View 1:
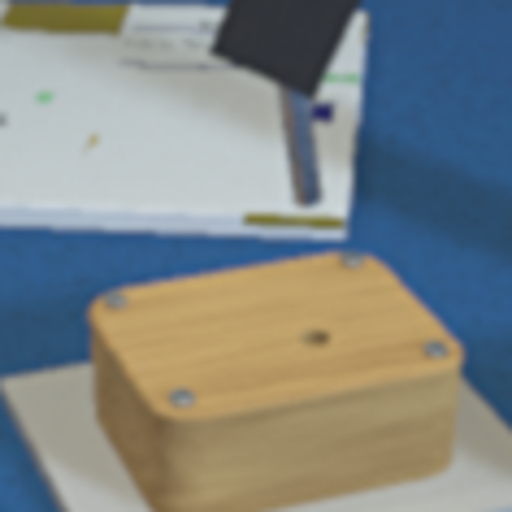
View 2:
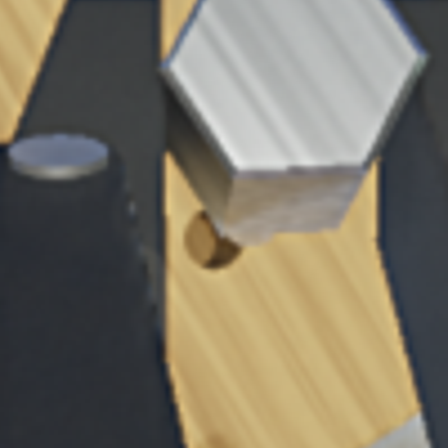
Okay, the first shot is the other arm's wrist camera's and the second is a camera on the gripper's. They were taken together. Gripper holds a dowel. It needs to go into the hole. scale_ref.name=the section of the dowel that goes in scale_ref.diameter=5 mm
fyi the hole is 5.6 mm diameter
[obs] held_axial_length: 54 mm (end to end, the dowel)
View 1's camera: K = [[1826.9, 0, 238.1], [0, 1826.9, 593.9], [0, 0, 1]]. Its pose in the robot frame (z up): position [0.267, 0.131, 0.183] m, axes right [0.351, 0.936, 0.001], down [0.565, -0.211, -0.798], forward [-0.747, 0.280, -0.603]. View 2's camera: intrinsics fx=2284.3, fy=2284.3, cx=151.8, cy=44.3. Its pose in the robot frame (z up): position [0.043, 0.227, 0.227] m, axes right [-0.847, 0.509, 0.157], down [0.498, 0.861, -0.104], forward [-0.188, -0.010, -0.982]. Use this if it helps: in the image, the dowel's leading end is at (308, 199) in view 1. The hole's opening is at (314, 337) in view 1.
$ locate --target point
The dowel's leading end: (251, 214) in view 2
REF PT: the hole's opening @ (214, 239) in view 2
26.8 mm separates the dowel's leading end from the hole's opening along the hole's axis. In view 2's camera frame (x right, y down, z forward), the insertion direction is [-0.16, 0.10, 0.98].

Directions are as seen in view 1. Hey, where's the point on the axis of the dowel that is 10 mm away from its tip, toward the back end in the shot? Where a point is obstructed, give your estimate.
(301, 146)
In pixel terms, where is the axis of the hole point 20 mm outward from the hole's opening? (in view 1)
(317, 232)
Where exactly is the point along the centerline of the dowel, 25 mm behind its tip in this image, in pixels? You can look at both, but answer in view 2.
(267, 157)
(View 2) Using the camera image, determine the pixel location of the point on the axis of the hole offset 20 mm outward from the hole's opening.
(259, 233)
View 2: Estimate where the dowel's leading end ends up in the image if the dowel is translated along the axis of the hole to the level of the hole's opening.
(191, 223)
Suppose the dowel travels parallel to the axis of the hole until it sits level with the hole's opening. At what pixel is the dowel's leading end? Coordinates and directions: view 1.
(304, 342)
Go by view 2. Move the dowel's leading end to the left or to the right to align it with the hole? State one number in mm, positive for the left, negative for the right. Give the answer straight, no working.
-2.1
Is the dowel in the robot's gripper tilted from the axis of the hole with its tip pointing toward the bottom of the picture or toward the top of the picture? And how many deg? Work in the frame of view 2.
down, 7°
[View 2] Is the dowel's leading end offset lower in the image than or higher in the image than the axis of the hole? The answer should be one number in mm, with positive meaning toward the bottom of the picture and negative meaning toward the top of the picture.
-1.4
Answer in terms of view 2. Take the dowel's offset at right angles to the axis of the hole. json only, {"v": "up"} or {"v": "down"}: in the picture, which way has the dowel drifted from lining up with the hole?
{"v": "up"}
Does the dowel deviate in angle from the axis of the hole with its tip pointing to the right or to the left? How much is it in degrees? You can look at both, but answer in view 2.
right, 9°
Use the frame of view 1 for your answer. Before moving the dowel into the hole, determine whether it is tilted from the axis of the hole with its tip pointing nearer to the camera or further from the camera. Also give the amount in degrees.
further, 8°
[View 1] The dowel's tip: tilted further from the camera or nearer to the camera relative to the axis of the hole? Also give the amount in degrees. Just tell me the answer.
further, 8°
